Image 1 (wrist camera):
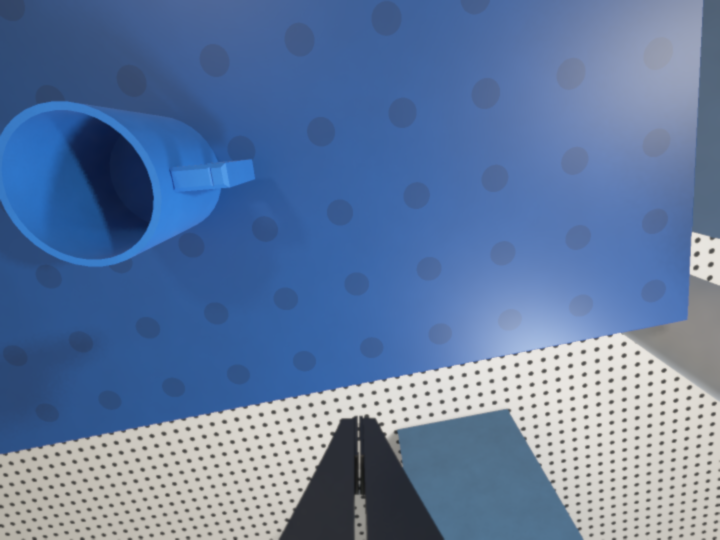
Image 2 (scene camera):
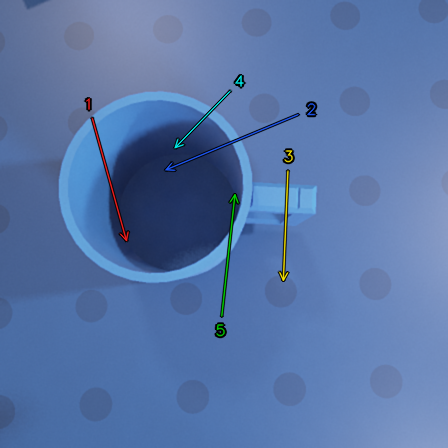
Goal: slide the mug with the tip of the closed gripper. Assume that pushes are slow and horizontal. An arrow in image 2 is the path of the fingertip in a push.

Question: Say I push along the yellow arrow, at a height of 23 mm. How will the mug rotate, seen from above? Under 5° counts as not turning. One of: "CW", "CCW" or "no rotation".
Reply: CW
